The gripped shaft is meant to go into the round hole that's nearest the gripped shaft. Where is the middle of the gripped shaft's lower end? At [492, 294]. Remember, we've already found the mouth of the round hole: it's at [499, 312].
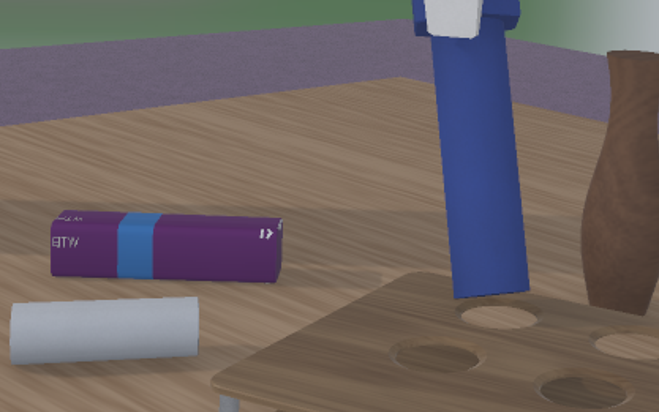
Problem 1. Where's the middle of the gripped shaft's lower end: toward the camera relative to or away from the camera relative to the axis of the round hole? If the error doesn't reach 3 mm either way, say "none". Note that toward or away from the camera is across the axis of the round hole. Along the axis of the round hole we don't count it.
none
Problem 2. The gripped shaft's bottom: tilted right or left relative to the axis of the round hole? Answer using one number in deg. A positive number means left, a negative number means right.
-9
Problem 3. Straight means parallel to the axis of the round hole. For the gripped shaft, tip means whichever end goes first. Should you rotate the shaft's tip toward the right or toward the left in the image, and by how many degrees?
Toward the left, 9°
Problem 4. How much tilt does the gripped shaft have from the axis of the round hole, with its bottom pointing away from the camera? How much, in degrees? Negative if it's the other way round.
-20
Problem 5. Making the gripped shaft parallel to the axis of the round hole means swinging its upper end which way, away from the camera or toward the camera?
toward
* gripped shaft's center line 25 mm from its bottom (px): [484, 214]
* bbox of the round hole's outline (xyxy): [461, 299, 537, 326]
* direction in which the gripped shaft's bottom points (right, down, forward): [0.11, 0.98, -0.15]
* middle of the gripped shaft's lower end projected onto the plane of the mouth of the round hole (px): [491, 312]
